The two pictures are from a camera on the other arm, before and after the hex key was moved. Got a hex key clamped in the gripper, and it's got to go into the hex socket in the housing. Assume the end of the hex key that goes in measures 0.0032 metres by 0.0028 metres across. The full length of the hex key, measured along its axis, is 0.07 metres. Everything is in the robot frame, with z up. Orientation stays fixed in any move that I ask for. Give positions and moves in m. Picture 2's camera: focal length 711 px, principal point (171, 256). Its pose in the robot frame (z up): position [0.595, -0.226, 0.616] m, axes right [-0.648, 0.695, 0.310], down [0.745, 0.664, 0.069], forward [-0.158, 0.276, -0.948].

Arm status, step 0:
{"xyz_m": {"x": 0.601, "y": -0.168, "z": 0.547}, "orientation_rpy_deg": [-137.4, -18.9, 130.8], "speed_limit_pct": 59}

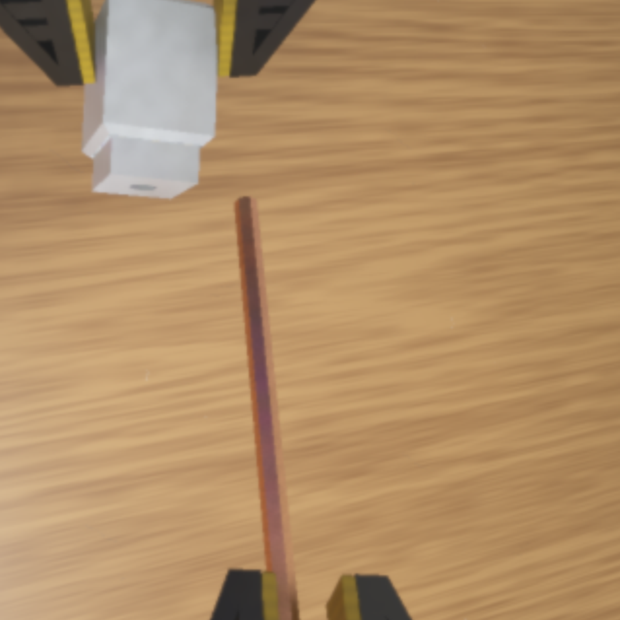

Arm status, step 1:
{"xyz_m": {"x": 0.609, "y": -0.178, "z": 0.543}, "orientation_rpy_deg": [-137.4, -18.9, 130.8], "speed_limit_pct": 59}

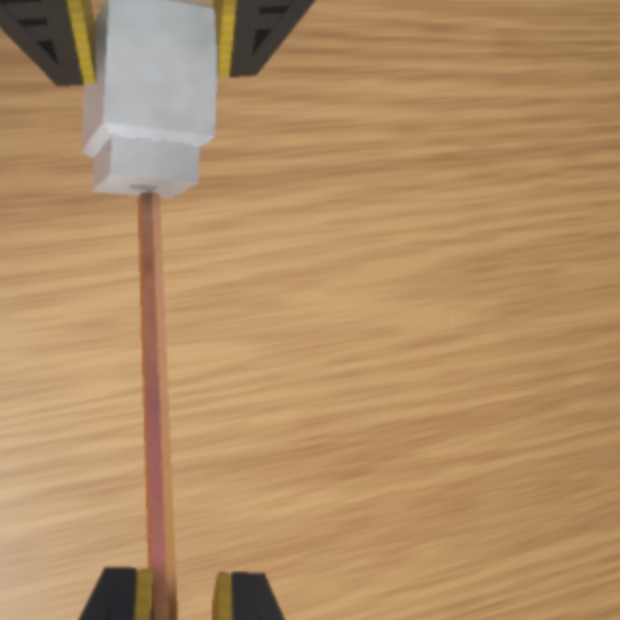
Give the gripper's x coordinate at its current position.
0.609 m
